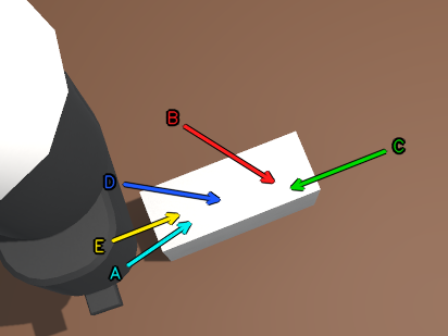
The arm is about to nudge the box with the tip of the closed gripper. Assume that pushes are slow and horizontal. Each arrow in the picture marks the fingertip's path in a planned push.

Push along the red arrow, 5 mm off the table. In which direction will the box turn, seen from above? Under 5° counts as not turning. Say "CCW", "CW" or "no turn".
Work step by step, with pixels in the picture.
The push goes from (185, 126) to (272, 181).
In the picture, it goes mostly right.
The center of mass is at (231, 198). Projected to the push's height, it's at (232, 204).
The push's line passes above the center of mass.
Pushing right, above the center of mass, turns it clockwise.
Answer: CW
